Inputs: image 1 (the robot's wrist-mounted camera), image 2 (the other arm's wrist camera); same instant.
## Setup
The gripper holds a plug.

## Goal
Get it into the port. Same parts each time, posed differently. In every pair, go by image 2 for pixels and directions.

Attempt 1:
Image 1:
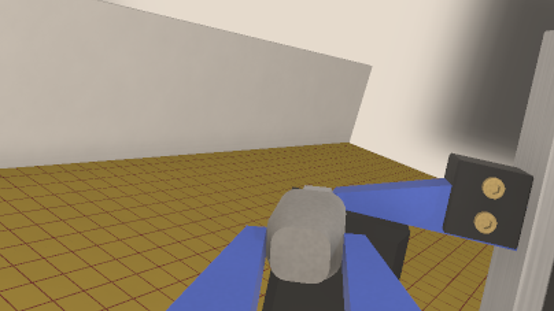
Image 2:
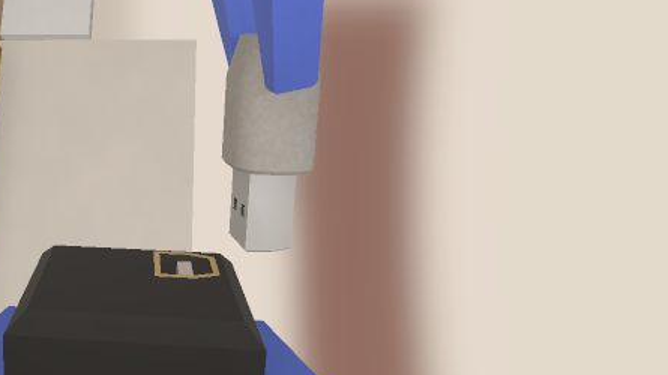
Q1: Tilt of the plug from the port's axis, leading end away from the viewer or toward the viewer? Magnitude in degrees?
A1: Toward, 0.4°

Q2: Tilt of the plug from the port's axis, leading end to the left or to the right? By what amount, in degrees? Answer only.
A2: Right, 0.4°

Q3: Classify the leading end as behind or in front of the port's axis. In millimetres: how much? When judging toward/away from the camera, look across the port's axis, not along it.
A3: Behind, 3 mm

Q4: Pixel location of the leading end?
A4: (260, 243)

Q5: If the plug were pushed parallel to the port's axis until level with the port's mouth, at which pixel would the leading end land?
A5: (258, 266)

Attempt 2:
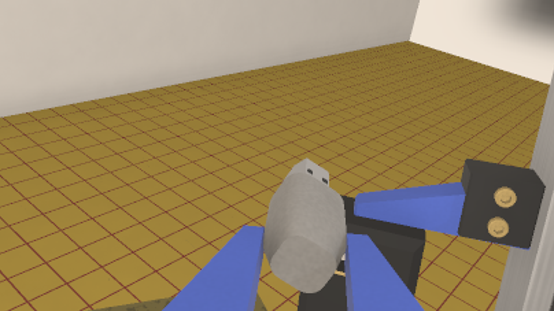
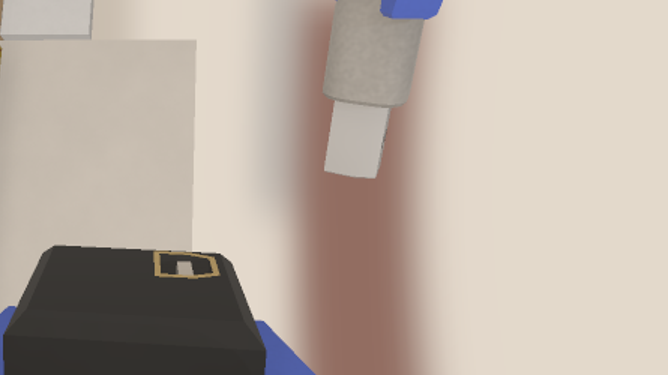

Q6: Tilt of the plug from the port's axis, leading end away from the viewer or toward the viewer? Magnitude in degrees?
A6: Away, 9.7°

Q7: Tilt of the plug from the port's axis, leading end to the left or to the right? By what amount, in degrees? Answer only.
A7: Left, 2.2°

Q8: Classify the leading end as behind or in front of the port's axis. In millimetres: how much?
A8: Behind, 13 mm

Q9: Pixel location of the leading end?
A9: (352, 168)

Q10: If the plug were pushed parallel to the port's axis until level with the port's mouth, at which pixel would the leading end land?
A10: (343, 255)

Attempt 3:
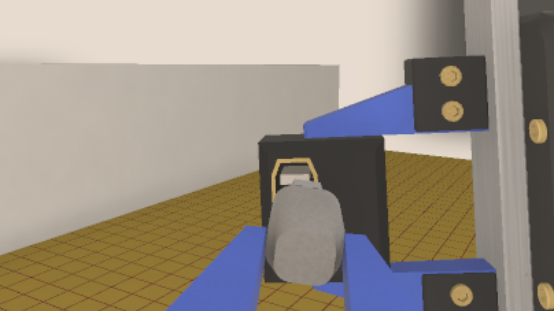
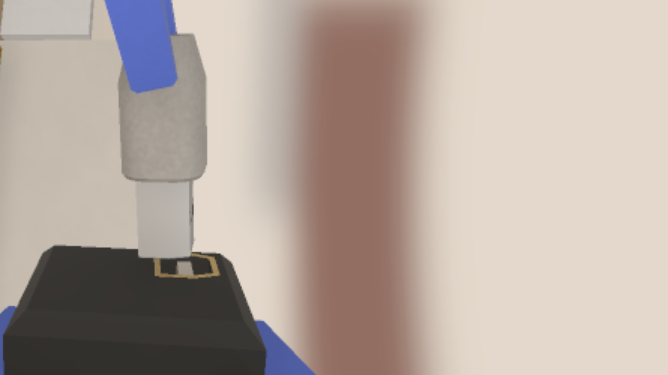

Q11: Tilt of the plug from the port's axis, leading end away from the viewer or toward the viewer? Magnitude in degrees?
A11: Away, 2.4°

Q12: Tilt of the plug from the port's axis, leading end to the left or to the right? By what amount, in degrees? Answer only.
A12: Right, 4.1°

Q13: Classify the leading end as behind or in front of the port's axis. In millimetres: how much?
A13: In front, 3 mm

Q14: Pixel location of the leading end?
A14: (167, 248)

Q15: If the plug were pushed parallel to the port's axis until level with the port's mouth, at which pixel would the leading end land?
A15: (166, 269)

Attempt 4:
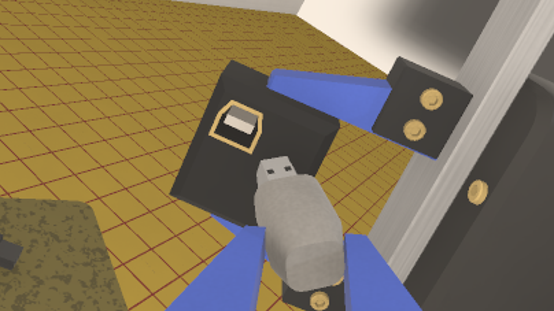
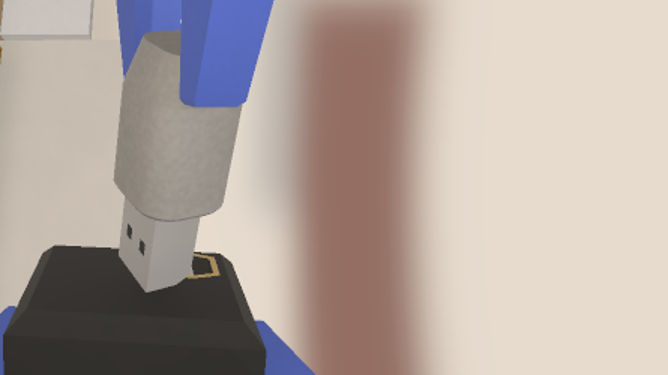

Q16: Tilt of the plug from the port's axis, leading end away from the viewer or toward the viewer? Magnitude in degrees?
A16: Away, 16.0°

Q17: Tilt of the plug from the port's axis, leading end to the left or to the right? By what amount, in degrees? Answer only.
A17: Left, 5.0°

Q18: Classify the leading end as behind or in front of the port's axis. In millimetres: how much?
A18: In front, 12 mm

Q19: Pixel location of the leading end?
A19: (155, 268)

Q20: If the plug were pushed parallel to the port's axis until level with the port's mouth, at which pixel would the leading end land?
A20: (154, 293)
